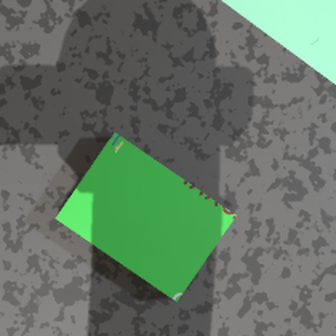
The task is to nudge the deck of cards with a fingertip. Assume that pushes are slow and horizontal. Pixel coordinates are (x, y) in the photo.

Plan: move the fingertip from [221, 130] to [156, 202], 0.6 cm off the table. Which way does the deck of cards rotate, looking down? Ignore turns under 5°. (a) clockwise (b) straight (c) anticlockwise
b
